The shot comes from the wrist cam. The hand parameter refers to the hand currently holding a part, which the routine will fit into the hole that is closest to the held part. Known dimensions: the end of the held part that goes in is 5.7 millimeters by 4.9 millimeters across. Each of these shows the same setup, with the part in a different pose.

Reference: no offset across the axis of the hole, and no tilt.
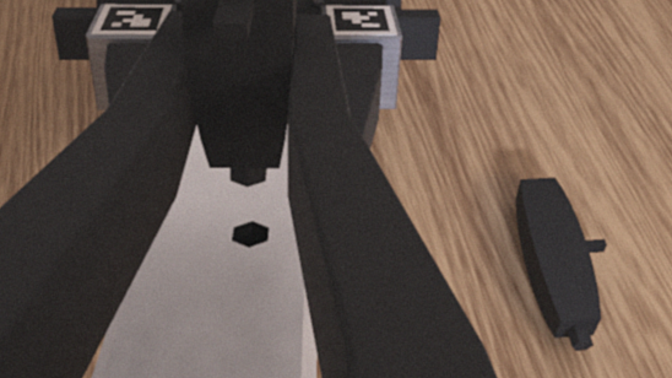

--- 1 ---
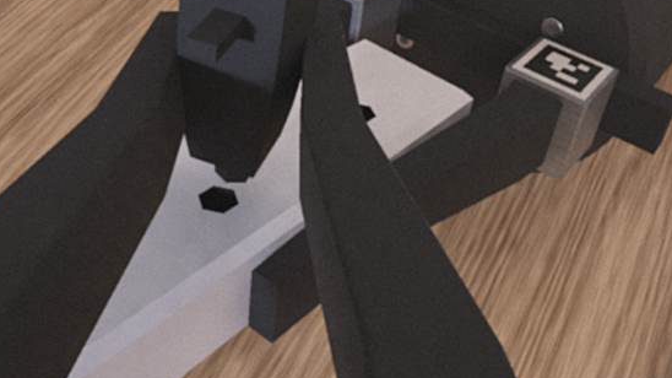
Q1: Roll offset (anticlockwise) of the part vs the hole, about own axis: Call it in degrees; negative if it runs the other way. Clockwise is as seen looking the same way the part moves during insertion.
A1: 23
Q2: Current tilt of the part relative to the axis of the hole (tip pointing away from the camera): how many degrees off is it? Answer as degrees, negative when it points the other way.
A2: 2
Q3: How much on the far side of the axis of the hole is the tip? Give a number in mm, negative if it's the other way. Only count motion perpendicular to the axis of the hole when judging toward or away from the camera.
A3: 2.1
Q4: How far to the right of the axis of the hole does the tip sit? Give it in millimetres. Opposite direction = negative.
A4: 1.9
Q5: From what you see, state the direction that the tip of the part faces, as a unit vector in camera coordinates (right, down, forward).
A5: [-0.17, 0.81, 0.56]
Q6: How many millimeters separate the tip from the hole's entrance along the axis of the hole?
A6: 3.5 mm

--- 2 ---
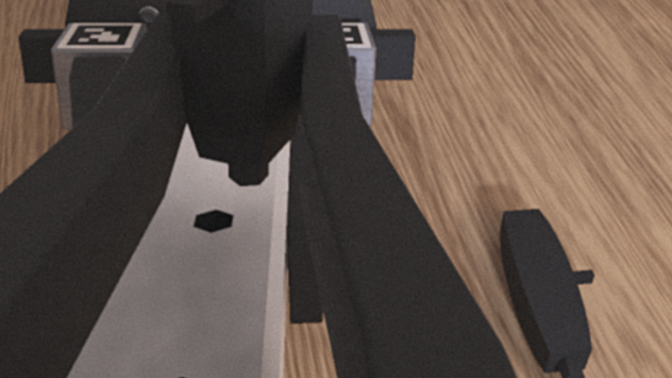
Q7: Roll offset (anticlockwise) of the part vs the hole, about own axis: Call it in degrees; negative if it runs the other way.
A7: -23
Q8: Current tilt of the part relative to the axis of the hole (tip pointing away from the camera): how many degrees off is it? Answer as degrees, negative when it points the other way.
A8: 3
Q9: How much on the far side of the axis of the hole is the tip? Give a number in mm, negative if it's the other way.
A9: 2.0
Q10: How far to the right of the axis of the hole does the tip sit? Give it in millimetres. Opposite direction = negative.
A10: 5.0
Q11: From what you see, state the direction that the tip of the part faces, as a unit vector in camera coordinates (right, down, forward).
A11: [-0.03, 0.91, 0.42]
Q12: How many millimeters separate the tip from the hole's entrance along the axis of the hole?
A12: 5.5 mm

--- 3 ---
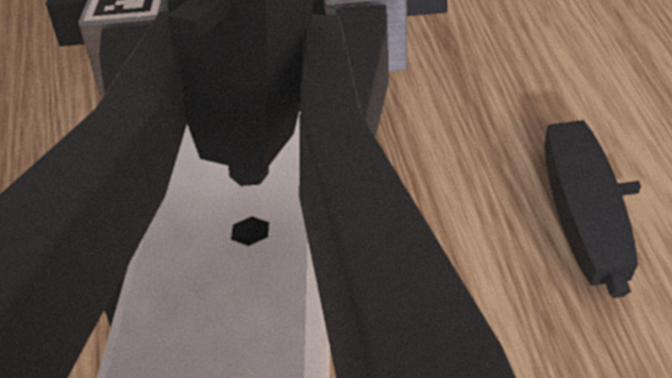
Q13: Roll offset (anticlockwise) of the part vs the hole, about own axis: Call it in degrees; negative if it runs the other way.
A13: -21
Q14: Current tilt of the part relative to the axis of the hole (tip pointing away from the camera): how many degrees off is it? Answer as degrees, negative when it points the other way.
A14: -4
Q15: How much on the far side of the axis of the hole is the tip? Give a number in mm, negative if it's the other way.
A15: 3.9
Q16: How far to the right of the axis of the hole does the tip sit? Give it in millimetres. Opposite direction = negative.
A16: 1.1
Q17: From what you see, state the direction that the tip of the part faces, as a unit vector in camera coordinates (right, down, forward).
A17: [-0.04, 0.88, 0.47]
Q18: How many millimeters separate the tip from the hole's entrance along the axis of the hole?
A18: 6.6 mm
